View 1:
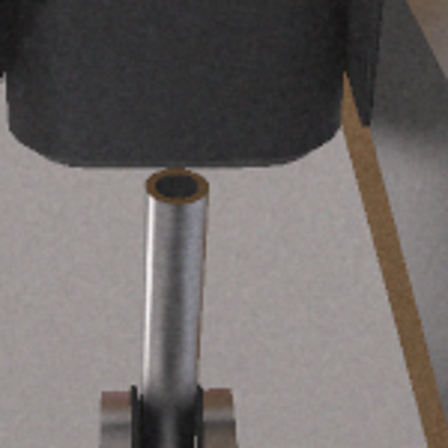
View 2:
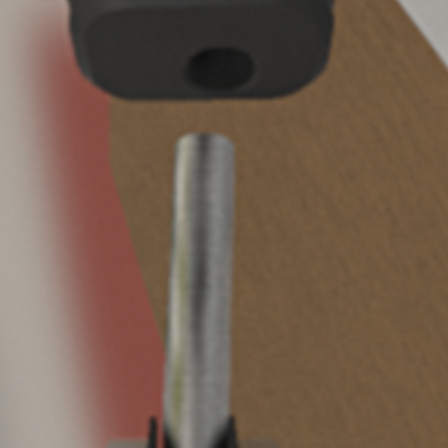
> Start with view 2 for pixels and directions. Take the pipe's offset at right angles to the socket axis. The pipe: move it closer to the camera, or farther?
Closer
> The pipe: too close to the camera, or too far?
Too far
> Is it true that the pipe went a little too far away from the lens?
Yes
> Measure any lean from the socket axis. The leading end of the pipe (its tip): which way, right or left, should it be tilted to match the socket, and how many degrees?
Left, 2°
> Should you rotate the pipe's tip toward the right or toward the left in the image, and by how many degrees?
Toward the left, 2°
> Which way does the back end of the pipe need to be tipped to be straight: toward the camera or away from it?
The back end needs to be tipped toward the camera.
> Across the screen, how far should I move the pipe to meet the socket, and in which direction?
2.2 mm to the right
